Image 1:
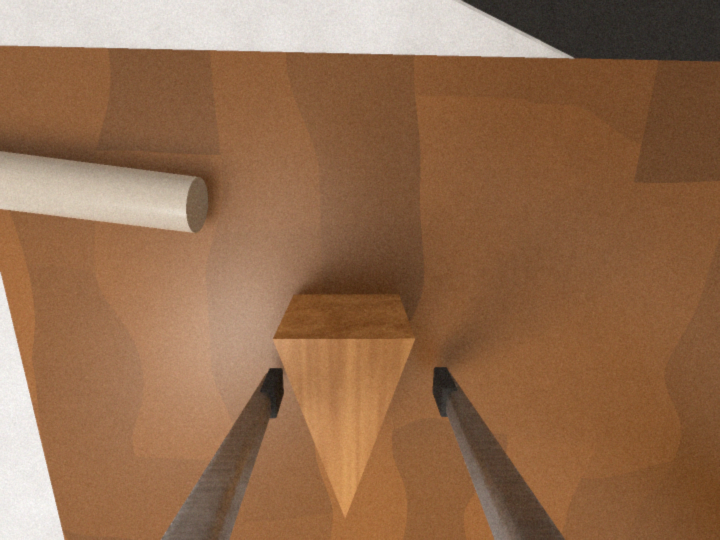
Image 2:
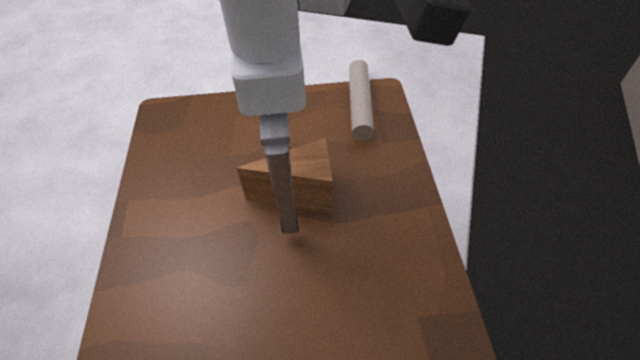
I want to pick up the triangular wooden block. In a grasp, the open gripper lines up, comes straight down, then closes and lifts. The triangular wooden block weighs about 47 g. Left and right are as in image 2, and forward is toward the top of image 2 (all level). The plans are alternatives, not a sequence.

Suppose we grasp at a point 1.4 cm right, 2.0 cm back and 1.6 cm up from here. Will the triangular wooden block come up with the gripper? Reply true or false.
false

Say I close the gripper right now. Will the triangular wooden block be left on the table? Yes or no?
No

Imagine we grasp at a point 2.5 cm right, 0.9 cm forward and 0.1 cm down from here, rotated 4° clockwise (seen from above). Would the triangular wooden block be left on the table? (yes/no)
no

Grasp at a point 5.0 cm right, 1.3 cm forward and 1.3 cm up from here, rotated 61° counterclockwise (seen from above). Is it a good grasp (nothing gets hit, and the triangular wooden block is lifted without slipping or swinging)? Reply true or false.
false

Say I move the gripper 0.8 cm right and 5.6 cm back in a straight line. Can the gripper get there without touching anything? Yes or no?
No
